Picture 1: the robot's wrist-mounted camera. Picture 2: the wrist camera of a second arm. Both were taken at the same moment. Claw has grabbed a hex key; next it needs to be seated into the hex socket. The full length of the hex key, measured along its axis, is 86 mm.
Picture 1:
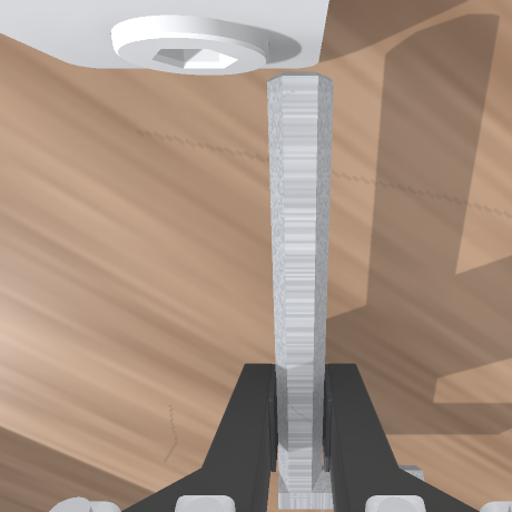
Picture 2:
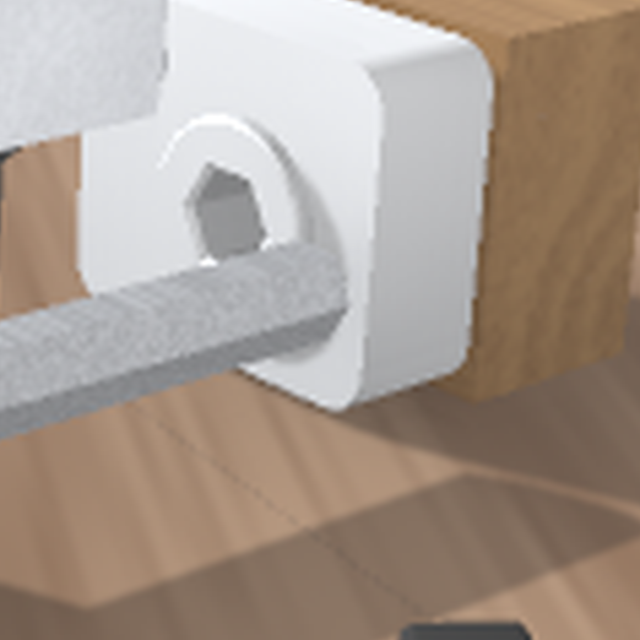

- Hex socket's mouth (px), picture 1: [194, 59]
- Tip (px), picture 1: [300, 77]
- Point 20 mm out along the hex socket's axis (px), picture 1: [208, 207]
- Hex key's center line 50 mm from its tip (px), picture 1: [300, 371]
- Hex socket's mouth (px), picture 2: [225, 222]
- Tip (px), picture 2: [317, 288]
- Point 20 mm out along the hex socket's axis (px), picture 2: [70, 263]
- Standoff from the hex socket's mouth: 1.8 mm
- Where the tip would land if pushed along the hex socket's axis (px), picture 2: [331, 284]
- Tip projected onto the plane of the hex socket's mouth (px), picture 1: [300, 62]
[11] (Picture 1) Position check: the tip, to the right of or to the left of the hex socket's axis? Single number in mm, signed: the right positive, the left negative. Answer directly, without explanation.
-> +15.1
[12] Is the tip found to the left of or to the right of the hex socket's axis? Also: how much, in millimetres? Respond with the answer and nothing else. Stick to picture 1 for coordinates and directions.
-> Right, 15.1 mm
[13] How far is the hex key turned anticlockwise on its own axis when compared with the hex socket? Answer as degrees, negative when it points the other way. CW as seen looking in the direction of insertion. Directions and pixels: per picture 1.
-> 0
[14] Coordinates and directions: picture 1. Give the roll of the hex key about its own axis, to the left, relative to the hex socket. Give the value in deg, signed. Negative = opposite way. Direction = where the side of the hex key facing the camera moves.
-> 0
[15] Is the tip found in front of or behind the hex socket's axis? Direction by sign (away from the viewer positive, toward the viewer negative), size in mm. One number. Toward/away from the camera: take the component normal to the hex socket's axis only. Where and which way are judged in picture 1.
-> +0.1
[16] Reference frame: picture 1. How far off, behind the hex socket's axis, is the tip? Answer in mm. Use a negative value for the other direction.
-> +0.1
